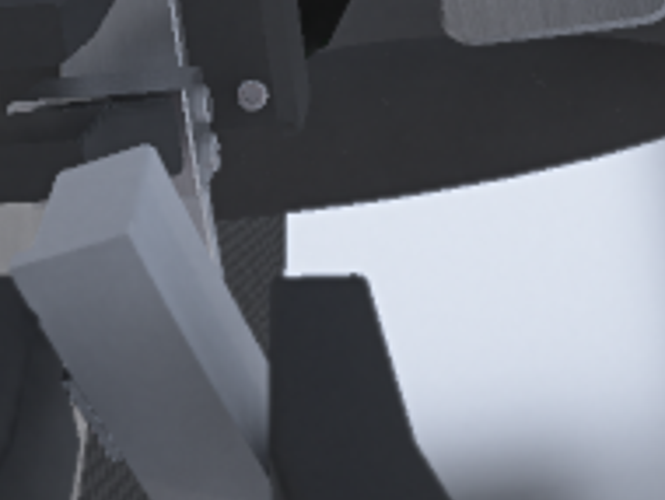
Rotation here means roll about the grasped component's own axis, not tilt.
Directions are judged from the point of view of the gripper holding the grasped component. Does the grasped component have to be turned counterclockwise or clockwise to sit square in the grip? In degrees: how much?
20 degrees clockwise
